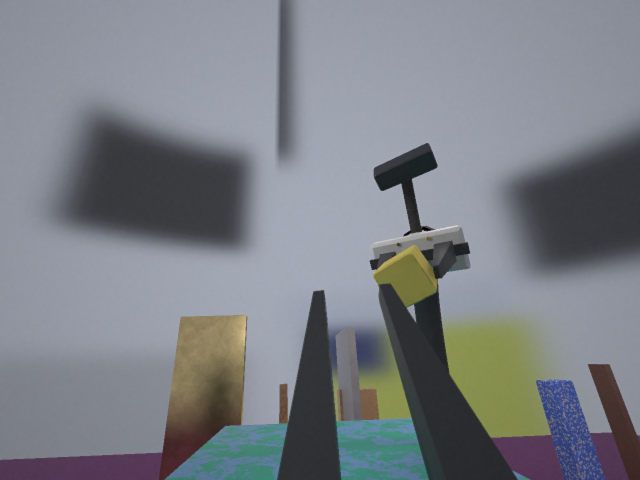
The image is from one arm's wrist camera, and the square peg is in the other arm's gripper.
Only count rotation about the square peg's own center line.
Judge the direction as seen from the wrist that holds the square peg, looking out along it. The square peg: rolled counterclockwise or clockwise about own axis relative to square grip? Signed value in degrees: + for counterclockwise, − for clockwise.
-21
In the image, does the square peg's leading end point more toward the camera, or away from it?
Toward
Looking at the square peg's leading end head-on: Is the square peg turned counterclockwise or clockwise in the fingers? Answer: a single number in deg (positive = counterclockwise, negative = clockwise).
21
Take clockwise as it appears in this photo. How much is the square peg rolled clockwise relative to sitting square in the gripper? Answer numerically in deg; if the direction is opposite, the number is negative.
-21
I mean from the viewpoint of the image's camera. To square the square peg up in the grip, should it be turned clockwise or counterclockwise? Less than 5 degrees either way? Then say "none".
Clockwise
